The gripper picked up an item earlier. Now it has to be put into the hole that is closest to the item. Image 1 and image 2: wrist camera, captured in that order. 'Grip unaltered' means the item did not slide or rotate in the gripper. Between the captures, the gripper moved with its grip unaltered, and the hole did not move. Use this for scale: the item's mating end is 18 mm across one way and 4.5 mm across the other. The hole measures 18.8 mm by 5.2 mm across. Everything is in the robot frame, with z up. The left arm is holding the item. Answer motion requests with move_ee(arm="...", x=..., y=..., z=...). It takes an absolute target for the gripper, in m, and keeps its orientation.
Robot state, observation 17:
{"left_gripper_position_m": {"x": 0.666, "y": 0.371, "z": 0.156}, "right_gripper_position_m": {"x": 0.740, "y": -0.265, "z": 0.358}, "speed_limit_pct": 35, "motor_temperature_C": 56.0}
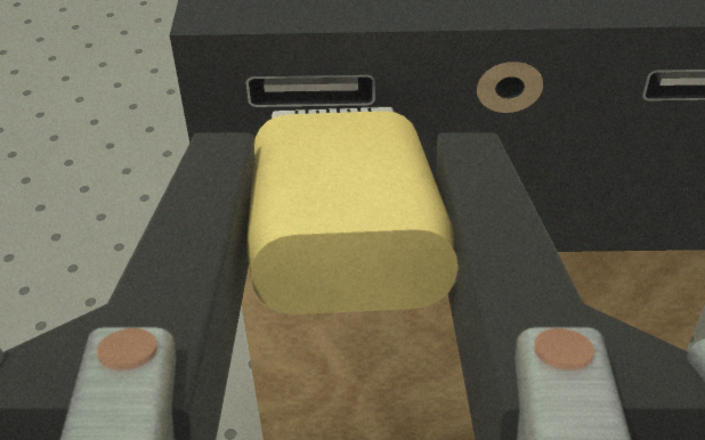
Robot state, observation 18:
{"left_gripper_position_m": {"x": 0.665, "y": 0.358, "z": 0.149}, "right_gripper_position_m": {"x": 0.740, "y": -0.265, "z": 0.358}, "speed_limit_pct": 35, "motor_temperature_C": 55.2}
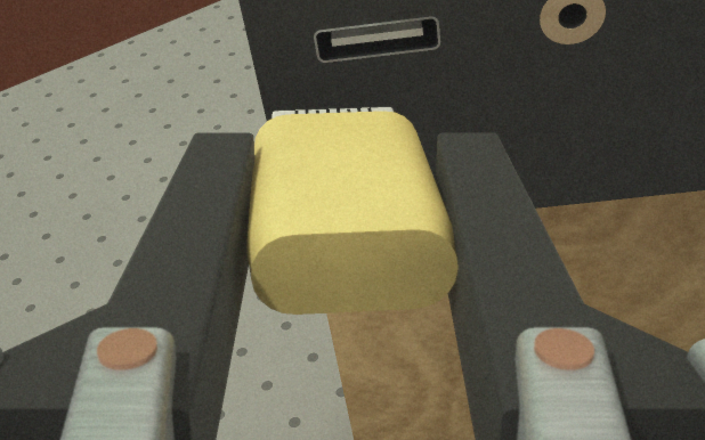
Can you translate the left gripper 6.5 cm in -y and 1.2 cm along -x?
move_ee(arm="left", x=0.653, y=0.293, z=0.149)
